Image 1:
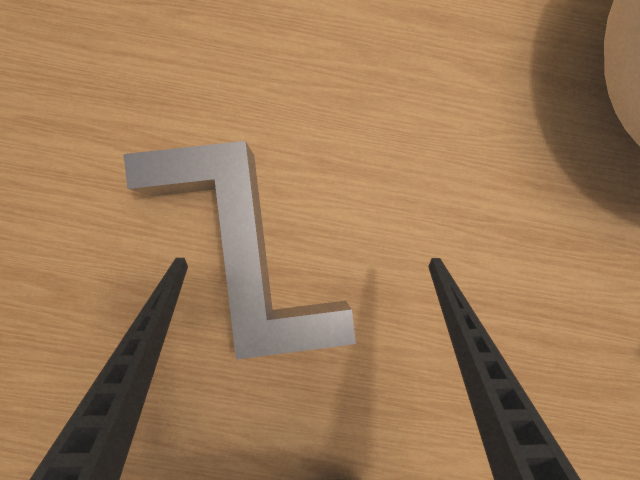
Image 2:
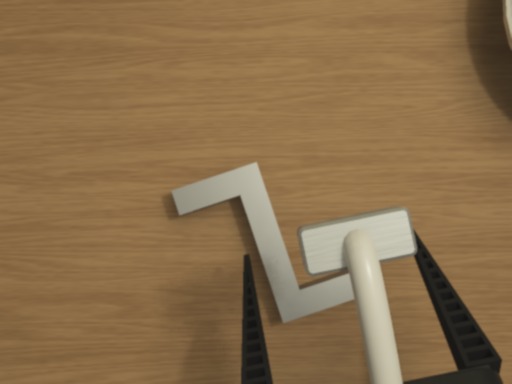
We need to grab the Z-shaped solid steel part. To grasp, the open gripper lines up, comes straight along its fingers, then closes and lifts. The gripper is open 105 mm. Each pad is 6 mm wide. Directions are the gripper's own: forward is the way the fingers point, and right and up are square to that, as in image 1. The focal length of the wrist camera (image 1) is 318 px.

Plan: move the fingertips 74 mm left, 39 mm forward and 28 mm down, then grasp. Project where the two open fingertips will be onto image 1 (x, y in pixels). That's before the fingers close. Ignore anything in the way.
(86, 243) and (271, 243)

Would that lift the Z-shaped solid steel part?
Yes

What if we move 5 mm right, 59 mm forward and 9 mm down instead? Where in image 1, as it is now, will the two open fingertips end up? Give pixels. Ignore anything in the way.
(227, 196) and (407, 197)

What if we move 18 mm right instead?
(229, 262) and (470, 262)
